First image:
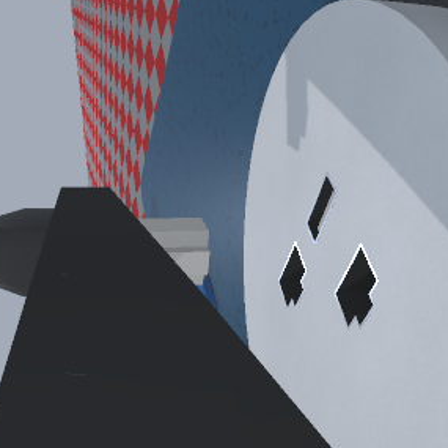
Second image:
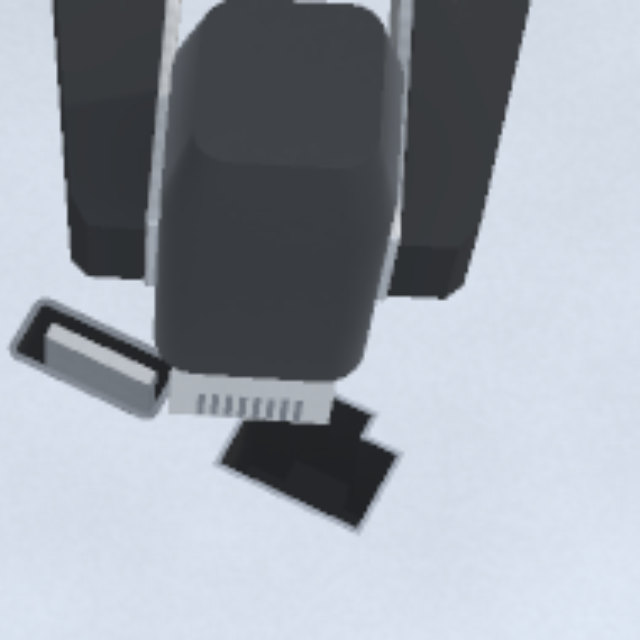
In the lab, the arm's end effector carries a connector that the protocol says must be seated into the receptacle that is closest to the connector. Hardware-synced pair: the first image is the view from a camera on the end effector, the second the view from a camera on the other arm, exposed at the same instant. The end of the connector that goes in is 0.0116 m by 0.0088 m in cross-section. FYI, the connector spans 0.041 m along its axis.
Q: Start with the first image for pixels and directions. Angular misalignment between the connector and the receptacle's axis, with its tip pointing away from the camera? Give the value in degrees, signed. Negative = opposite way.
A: 0

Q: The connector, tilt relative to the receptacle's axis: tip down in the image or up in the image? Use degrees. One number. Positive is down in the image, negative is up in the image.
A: 0

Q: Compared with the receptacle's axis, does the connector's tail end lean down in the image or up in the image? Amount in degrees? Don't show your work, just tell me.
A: 0°

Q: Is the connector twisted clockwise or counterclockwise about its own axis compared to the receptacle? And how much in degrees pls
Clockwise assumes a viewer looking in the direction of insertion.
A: 23° counterclockwise
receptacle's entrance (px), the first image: (291,276)
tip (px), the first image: (203,250)
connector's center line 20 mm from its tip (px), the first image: (102,252)
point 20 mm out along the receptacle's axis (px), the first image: (199,281)
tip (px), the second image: (250,379)
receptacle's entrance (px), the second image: (308,459)
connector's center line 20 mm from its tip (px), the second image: (267,250)
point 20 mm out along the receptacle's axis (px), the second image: (328,349)
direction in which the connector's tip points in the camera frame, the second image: [0.09, 0.33, 0.94]
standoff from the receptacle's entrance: 19.2 mm
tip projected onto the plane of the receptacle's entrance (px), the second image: (237,482)
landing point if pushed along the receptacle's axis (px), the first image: (291,247)
